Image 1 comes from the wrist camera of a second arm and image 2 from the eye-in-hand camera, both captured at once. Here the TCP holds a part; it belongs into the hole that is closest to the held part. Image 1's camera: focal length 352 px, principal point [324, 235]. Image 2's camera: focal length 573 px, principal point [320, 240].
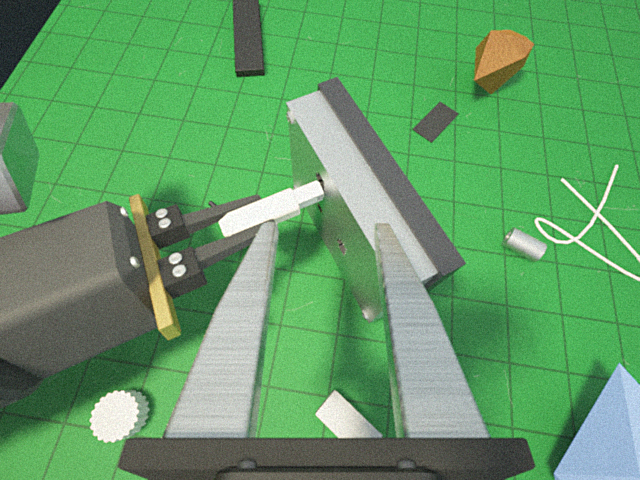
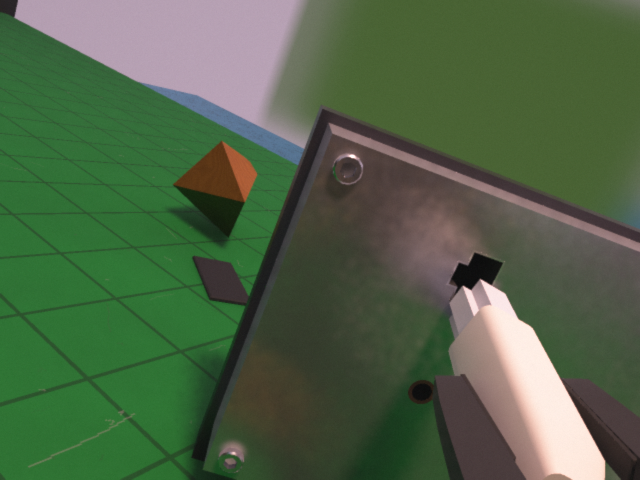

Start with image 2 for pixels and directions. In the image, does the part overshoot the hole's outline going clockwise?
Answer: Yes.
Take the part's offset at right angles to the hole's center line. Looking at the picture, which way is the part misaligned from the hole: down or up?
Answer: Down
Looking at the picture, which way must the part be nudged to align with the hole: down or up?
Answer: Up
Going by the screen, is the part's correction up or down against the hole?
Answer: The correction is up on the screen.
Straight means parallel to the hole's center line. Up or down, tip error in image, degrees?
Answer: Up 3°
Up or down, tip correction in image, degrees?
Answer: Down 3°
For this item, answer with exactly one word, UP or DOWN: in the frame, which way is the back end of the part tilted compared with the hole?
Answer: DOWN
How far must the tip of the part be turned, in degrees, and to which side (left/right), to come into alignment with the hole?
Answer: 5 degrees, left
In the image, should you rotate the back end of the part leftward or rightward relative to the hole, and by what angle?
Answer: Rightward, 5°
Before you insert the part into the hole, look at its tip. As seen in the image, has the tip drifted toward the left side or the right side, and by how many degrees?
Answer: The right side, 5 degrees
